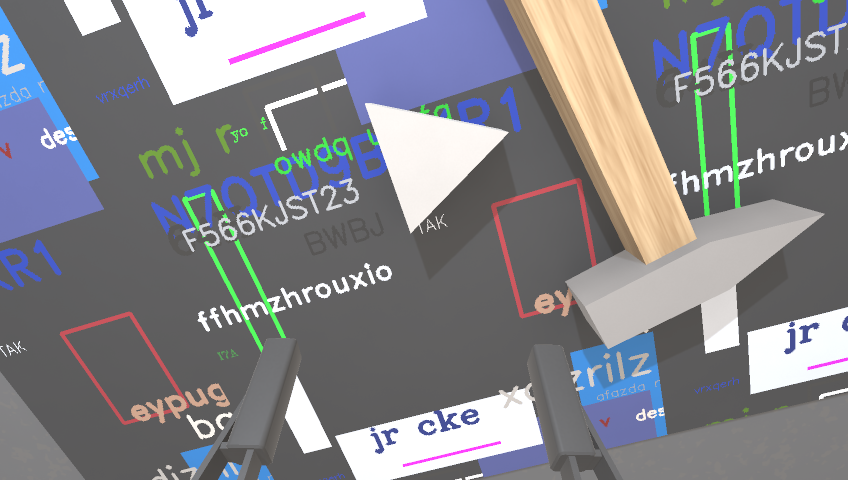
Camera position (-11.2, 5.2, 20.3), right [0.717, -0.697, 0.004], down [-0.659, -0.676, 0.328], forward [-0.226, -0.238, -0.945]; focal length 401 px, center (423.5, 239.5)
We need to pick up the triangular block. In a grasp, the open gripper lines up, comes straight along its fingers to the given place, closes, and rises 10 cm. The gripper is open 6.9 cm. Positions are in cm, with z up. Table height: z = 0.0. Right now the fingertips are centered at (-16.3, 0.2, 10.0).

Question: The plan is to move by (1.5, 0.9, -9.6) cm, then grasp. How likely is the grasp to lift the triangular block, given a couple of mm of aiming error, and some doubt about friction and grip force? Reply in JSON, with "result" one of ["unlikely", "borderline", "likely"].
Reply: {"result": "borderline"}
